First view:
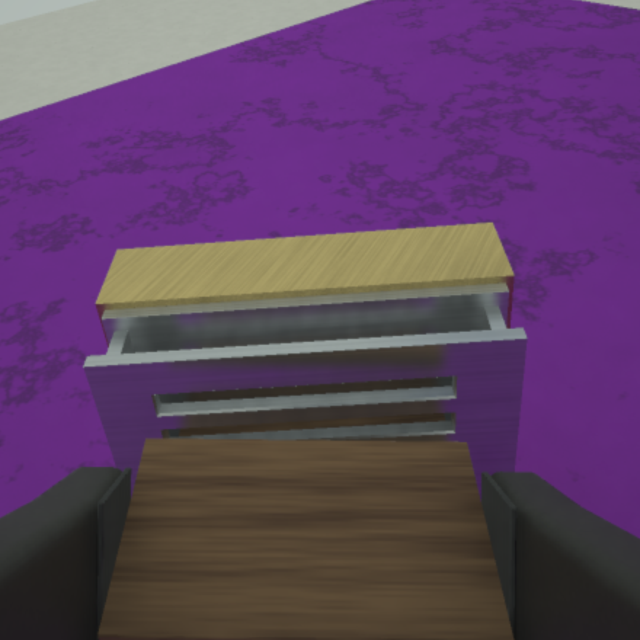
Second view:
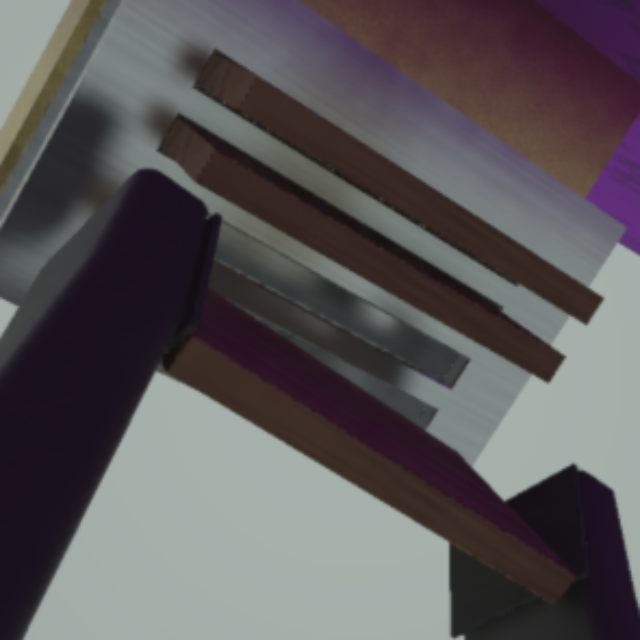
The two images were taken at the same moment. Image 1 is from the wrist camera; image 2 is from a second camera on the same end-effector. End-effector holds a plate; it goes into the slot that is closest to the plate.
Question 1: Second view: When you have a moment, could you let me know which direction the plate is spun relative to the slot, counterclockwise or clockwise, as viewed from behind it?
Clockwise

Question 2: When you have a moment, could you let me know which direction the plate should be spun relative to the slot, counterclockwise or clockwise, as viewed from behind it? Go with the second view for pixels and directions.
Counterclockwise

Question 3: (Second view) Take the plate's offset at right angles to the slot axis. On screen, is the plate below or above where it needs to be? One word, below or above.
above

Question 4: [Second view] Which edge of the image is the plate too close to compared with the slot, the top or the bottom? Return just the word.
top
